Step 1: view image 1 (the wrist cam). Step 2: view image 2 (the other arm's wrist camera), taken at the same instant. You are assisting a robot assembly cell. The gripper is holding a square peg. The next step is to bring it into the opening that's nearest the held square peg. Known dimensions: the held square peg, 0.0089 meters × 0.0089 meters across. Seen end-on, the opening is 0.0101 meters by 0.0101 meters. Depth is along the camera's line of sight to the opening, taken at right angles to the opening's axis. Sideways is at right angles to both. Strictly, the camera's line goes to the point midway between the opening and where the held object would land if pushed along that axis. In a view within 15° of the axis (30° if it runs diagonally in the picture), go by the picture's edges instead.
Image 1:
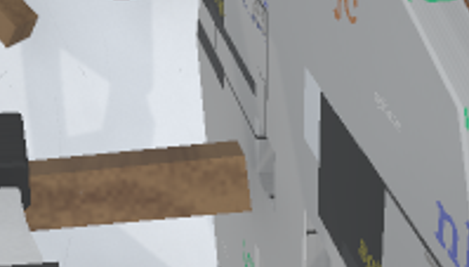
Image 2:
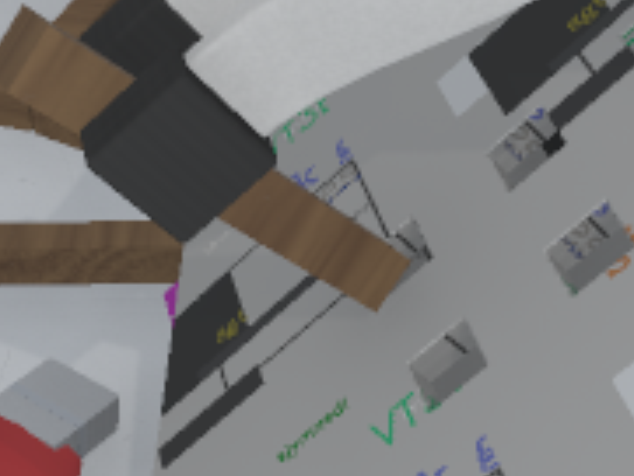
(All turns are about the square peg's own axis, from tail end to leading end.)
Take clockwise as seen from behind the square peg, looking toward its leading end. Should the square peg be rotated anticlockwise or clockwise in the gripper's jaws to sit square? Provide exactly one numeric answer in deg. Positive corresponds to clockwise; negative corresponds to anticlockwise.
17

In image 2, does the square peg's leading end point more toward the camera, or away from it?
away
